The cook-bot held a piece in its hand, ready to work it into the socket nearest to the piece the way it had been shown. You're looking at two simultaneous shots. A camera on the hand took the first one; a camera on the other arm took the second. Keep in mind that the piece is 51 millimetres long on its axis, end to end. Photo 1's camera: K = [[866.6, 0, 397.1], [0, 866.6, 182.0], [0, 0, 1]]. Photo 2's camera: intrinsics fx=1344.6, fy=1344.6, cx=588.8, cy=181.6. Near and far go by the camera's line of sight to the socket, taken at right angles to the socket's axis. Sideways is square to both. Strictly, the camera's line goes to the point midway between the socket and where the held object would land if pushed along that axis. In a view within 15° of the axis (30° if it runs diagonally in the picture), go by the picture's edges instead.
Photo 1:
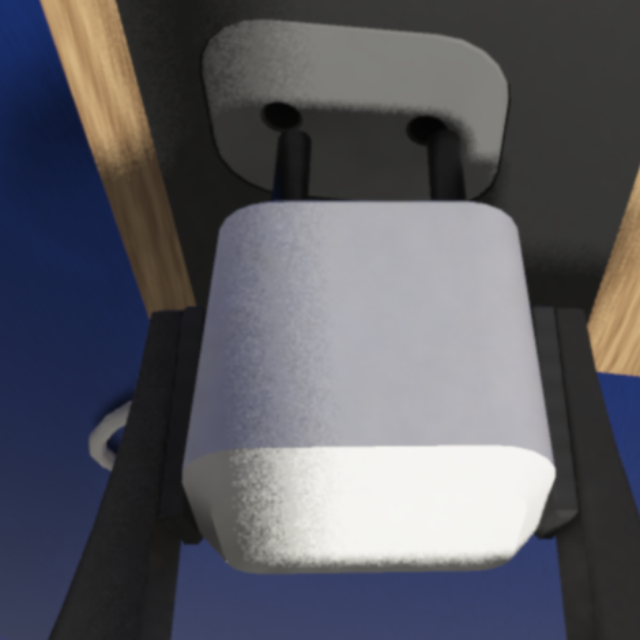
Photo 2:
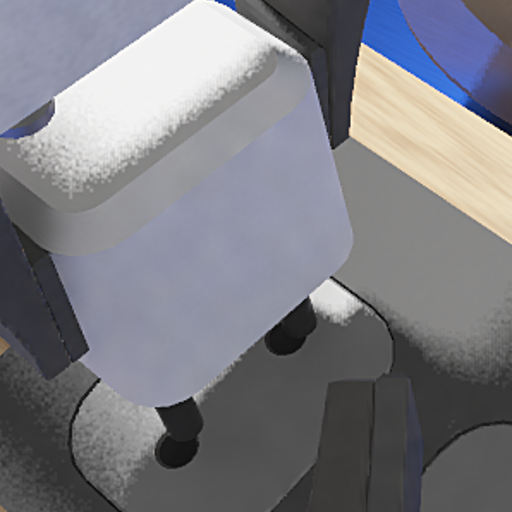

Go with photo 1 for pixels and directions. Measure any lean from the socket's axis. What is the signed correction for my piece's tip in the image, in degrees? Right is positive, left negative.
7°
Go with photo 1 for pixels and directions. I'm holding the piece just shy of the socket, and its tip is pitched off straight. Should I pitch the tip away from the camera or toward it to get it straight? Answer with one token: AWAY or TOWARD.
TOWARD
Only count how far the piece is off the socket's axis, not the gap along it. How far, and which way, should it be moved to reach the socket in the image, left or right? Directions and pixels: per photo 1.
2.3 mm left
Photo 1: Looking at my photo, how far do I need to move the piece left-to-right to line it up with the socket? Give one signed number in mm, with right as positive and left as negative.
-2.3 mm
